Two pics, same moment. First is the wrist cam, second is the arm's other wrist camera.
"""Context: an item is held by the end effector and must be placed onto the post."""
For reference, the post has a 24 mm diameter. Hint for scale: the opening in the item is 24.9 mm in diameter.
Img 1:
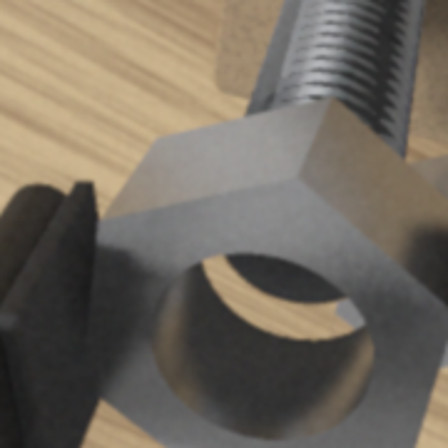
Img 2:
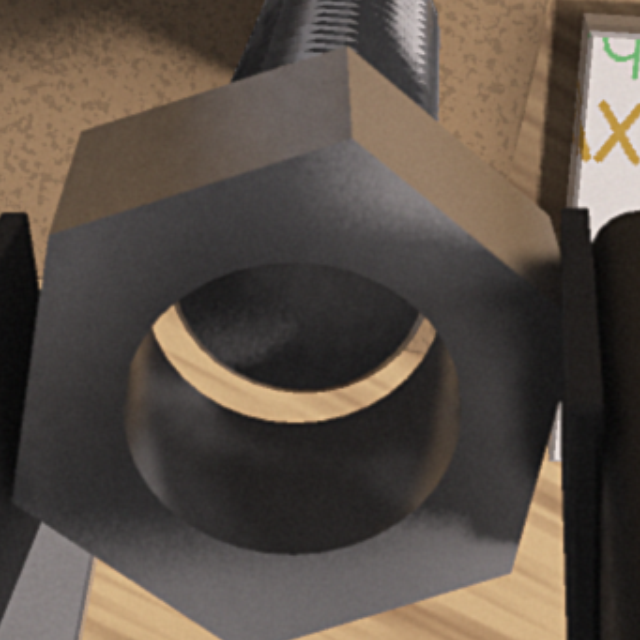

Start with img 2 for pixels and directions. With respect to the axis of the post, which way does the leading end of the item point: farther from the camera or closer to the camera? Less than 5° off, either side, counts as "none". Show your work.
Leading end at (296,293)
20 mm back along its center line: (294,412)
If it were straight, that would be at (274,395)
The difference has a component of 13.4 px farther from the camera
At about 12.2 px/mm, that's 13.4 / 12.2 = 1.1 mm
Its rear end leans asin(1.1 / 20) = 3° that way, so its leading end points closer to the camera
Final answer: none
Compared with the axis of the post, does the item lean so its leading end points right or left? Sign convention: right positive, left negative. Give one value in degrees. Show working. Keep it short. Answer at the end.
Leading end at (296,293)
20 mm back along its center line: (294,412)
If it were straight, that would be at (274,395)
The difference has a component of 22.5 px right
At about 13.61 px/mm, that's 22.5 / 13.61 = 1.7 mm
Its rear end leans asin(1.7 / 20) = 5° that way, so its leading end points left
Final answer: -5
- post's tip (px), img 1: (303,235)
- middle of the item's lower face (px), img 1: (298,255)
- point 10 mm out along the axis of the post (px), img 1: (292,282)
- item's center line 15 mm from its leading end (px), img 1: (272,323)
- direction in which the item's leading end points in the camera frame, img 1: [0.12, -0.51, 0.85]
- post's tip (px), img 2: (299,275)
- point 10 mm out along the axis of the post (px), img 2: (290,320)
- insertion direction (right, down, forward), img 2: [-0.02, -0.39, 0.92]
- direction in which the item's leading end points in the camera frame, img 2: [-0.09, -0.46, 0.89]
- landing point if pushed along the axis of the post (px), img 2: (300,275)
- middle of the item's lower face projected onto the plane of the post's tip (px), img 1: (303,235)
